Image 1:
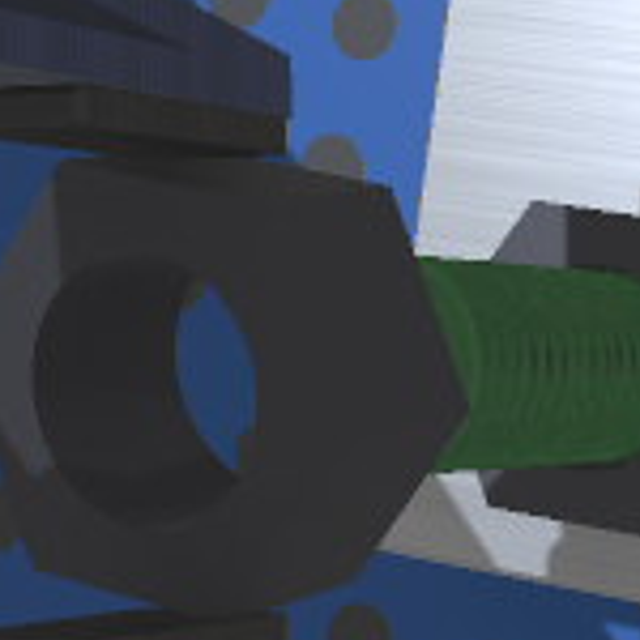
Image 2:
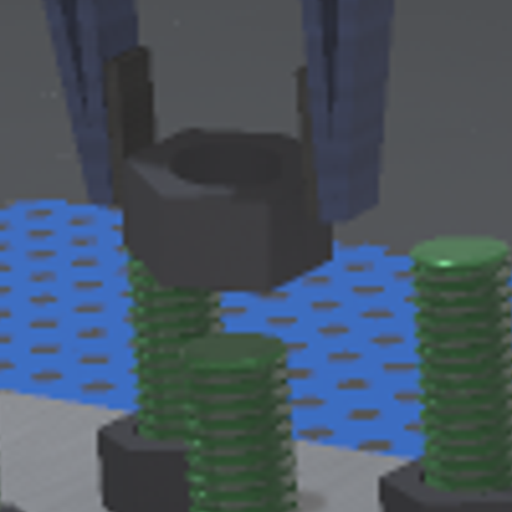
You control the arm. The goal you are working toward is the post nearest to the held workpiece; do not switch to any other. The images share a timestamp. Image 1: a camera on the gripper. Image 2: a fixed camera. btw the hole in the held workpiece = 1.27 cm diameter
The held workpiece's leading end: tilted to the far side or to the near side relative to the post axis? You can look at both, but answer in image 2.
Far side
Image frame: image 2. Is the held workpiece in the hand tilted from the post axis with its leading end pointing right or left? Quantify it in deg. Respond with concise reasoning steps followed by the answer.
Leading end at (227, 254)
10 mm back along its center line: (227, 166)
If it were straight, that would be at (220, 162)
The difference has a component of 6.5 px right
At about 9.51 px/mm, that's 6.5 / 9.51 = 0.7 mm
Its rear end leans asin(0.7 / 10) = 4° that way, so its leading end points left
=> Left, 4 degrees
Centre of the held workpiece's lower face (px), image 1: (280, 363)
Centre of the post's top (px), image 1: (377, 364)
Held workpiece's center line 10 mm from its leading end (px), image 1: (145, 391)
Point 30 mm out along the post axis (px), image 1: (23, 359)
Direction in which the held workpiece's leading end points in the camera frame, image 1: [0.43, -0.13, 0.89]
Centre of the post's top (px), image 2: (233, 346)
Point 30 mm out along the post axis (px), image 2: (213, 68)
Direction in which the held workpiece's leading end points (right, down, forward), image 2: [0.02, 0.97, 0.24]
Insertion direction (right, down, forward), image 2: [0.08, 0.99, 0.08]
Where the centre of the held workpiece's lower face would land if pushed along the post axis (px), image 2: (233, 346)
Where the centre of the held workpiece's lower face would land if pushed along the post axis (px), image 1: (380, 364)
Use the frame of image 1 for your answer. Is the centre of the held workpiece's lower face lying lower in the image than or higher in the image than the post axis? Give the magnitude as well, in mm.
0.0 mm
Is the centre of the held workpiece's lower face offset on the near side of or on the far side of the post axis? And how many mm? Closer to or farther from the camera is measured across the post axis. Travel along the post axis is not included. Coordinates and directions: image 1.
Near side, 0.2 mm
